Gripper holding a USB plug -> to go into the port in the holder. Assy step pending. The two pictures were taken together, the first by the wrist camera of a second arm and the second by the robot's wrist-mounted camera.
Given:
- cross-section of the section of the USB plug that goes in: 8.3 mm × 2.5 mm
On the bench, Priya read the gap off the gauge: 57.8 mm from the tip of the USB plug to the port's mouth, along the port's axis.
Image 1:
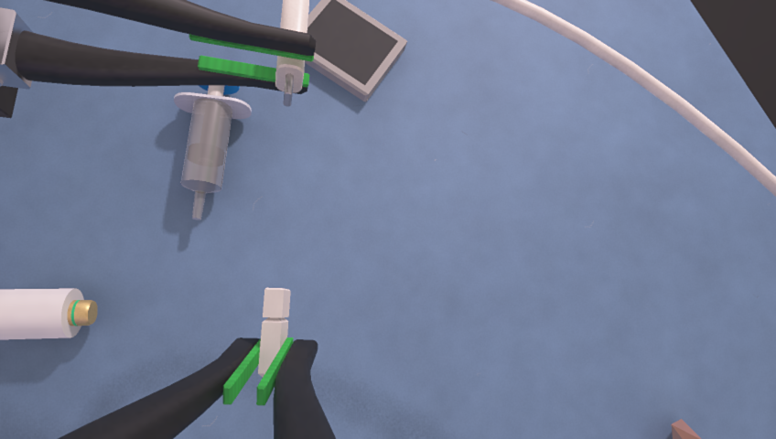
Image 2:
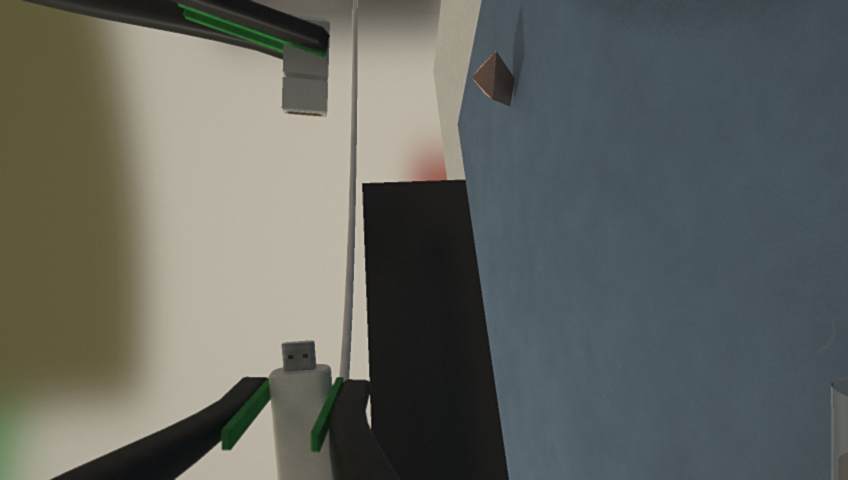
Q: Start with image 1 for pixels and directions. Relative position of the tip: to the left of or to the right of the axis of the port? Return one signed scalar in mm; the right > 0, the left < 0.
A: -1.5

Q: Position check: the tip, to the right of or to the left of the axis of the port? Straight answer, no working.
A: Left

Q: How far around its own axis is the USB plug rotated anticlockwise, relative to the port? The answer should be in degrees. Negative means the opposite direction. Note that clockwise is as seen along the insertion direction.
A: 12.2

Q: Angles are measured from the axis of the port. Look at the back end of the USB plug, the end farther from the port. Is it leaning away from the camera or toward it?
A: Away

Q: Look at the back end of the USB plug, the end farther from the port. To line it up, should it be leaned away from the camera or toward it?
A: Toward it

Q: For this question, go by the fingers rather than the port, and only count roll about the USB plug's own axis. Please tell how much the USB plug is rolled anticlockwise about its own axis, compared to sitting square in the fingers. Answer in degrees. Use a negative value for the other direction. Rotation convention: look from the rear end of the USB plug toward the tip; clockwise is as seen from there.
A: 0.0
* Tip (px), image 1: [287, 100]
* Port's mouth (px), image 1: [278, 288]
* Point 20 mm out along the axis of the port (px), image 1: [283, 220]
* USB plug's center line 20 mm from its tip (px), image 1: [292, 45]
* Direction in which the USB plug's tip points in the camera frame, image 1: [-0.01, 0.96, -0.28]
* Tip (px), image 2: [297, 342]
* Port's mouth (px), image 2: [304, 113]
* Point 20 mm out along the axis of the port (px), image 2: [302, 192]
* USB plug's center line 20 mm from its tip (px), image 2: [304, 420]
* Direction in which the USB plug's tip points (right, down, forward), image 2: [-0.07, -1.00, -0.03]
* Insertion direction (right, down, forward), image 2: [0.03, -1.00, -0.02]
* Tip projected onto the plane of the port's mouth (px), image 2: [304, 112]
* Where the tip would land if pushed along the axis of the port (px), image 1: [273, 288]

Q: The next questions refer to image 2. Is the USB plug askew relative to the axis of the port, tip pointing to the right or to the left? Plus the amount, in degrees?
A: 5.9 degrees left
